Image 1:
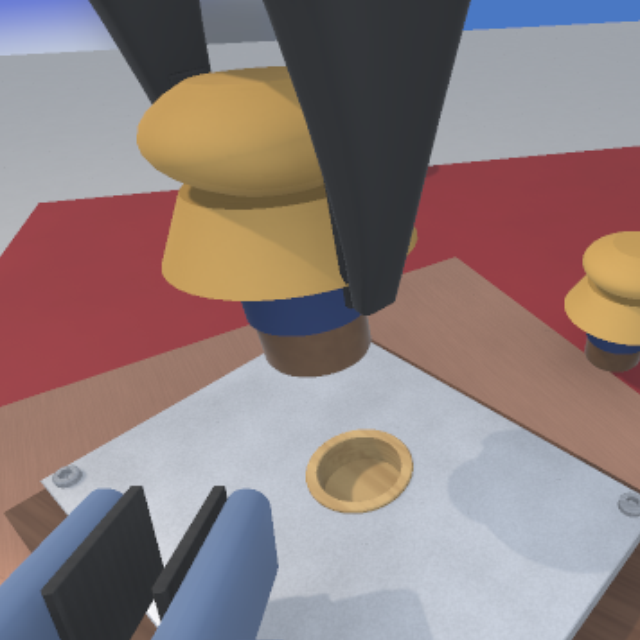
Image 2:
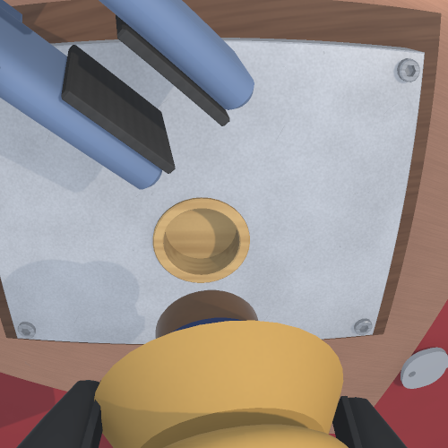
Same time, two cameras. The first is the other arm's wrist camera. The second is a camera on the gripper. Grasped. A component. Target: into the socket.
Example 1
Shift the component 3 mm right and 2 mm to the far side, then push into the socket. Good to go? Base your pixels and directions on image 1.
Not yet. Swing the component's rear end 6.1 deg to the near side, pivoting on its tip. Then make that move, and slide it straight in.

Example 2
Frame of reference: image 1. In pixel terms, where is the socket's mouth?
(359, 466)

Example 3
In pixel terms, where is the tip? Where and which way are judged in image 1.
(319, 348)

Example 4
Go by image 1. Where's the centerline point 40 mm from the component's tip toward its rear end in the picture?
(267, 135)

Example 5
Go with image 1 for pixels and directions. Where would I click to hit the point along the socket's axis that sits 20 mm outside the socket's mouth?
(348, 415)

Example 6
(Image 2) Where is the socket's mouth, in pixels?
(201, 243)

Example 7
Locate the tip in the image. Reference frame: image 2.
(206, 327)

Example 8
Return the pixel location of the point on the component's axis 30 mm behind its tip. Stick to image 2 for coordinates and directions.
(228, 445)

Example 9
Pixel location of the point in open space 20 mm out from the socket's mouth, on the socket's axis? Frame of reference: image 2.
(202, 281)

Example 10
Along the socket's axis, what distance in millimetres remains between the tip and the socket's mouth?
42 mm

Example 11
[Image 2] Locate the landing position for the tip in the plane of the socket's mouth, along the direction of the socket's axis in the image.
(202, 234)

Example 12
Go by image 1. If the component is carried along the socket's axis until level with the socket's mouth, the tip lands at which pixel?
(349, 473)
